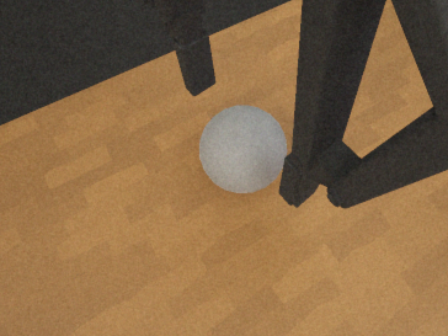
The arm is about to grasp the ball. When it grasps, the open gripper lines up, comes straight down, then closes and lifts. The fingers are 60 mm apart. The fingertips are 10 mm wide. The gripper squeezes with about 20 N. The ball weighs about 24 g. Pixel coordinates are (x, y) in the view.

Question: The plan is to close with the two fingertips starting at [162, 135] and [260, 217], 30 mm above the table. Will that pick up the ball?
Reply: No.
